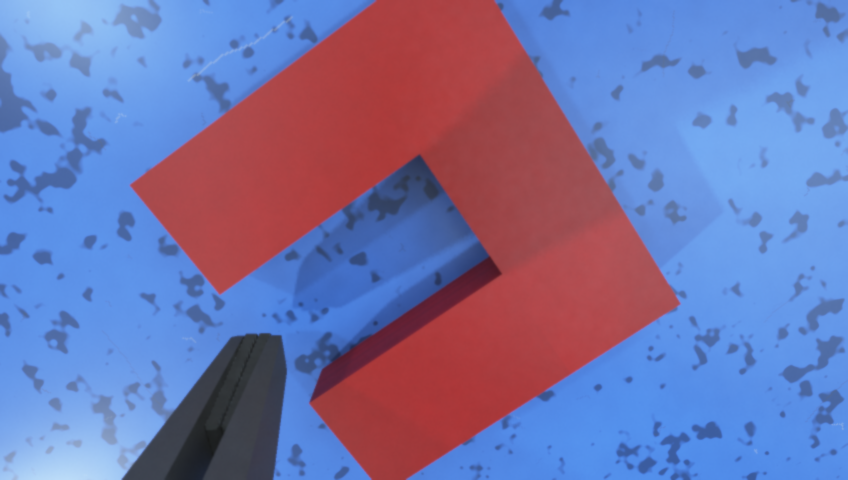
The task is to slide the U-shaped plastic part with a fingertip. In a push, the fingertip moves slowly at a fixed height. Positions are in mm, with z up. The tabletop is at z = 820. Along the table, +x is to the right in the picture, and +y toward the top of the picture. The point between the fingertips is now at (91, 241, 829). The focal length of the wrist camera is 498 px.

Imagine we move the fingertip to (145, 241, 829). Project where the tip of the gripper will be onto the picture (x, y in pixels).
(528, 348)

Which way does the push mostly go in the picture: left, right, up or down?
right

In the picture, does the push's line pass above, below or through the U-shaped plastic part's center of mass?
Below it

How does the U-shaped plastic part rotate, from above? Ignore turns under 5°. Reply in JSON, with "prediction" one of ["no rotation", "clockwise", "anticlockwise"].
{"prediction": "anticlockwise"}
